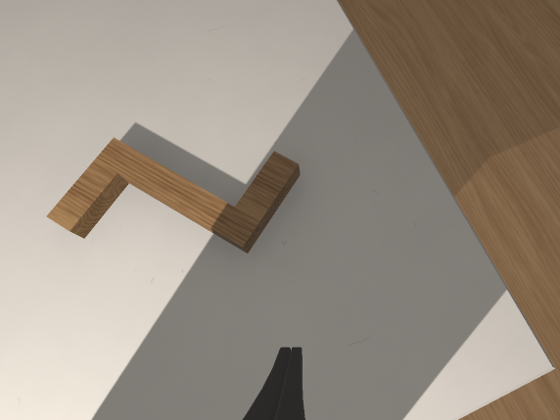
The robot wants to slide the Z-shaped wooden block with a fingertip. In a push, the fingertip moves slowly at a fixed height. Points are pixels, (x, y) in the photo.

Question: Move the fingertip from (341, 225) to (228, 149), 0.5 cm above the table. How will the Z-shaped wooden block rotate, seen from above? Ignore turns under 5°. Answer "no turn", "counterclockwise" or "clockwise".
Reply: counterclockwise
